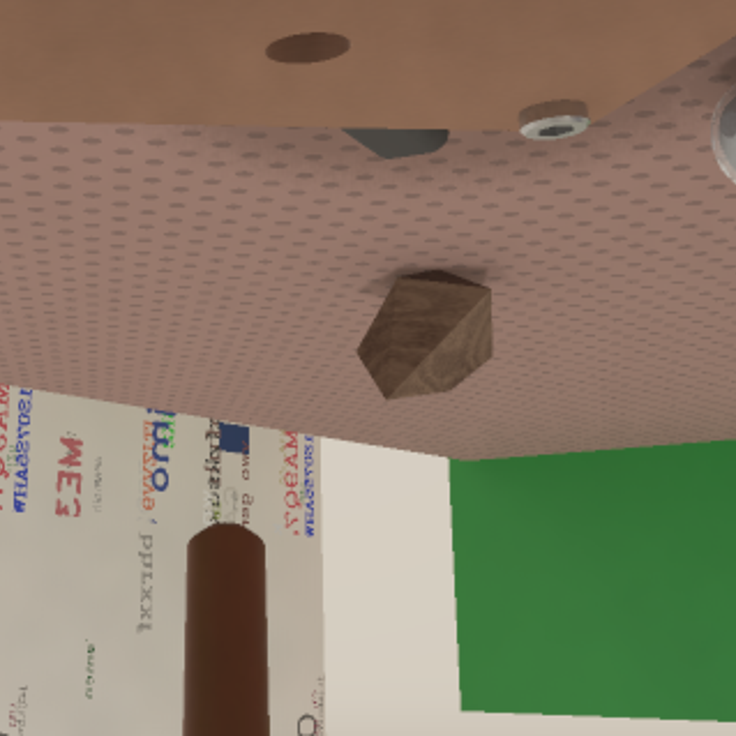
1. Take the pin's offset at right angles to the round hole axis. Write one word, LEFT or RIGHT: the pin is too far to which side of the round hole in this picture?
LEFT

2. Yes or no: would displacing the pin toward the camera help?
Yes

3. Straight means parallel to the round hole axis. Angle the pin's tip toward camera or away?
toward

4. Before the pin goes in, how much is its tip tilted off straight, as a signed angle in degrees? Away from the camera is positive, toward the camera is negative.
+31°

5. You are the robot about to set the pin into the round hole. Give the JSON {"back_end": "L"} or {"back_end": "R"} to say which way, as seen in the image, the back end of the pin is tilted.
{"back_end": "L"}
